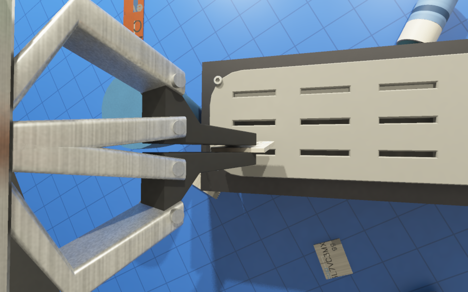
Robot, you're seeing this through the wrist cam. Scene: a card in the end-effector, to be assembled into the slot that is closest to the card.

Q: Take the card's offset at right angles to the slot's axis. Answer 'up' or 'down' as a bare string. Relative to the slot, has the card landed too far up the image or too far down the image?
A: up
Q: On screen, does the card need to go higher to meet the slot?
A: No
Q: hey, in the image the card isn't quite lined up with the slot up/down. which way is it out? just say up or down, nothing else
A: up
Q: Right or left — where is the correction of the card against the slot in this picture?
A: Left
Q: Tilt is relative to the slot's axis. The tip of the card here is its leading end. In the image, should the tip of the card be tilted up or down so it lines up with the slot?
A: down
